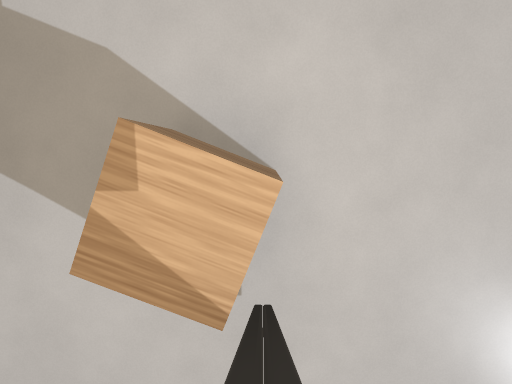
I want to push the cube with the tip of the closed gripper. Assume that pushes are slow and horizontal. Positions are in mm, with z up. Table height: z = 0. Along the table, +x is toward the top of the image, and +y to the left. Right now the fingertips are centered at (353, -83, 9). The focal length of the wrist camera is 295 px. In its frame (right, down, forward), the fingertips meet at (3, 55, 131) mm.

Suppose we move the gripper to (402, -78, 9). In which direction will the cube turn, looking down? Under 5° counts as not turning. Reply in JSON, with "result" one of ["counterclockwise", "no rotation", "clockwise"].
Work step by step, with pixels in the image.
The push goes from (262, 314) to (253, 206).
In the image, it goes mostly up.
The center of mass is at (192, 211). Projected to the push's height, it's at (201, 204).
The push's line passes right of the center of mass.
Pushing up, right of the center of mass, turns it counterclockwise.
Answer: {"result": "counterclockwise"}

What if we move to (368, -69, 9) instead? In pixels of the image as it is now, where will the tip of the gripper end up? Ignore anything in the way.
(231, 283)

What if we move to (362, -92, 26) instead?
(287, 317)
